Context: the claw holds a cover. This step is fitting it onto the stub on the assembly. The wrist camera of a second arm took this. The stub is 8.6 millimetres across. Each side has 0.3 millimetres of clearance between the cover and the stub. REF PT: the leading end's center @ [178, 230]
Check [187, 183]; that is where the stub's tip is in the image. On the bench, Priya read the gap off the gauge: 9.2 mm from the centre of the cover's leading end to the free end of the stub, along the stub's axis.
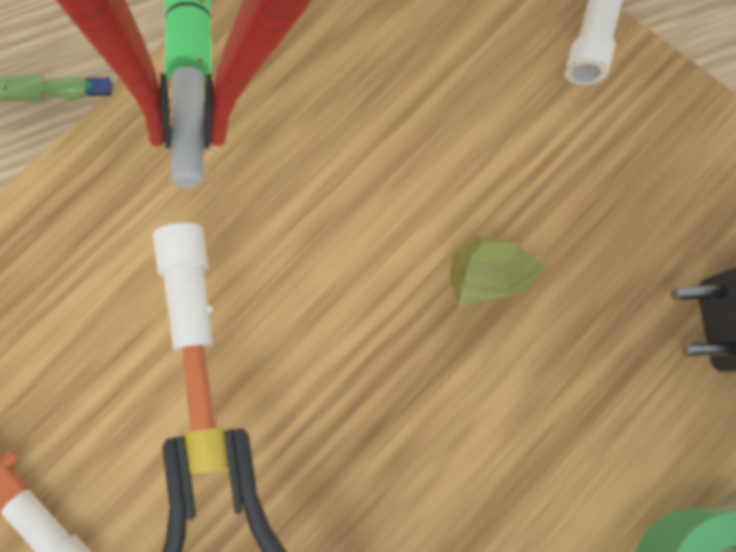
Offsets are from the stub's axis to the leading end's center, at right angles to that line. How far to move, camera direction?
10.3 mm toward the camera.
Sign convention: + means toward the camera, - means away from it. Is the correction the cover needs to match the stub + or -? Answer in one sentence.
The correction is +.
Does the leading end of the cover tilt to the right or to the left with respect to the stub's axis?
Left
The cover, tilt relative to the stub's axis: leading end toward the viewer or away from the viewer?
Toward
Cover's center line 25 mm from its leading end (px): [189, 318]
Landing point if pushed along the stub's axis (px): [178, 199]
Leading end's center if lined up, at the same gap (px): [187, 216]
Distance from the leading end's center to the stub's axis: 10.6 mm
